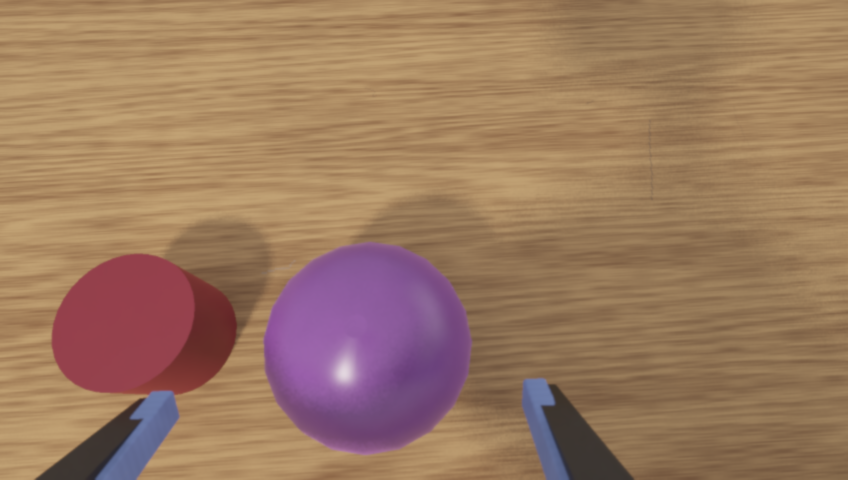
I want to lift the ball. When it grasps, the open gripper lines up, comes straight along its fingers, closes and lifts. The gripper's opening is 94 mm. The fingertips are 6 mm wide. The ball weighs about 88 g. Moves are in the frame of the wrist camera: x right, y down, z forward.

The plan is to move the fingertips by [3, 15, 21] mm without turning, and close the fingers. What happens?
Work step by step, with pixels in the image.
Open fingertips: [222, 427] and [515, 417]
Their height above the table: 26 mm
Way in: clear.
The fingers overlap it by 15 mm from their tips.
They meet a corner or a slope.
That's too steep for friction to hold.
Answer: It slips out as the fingers close.
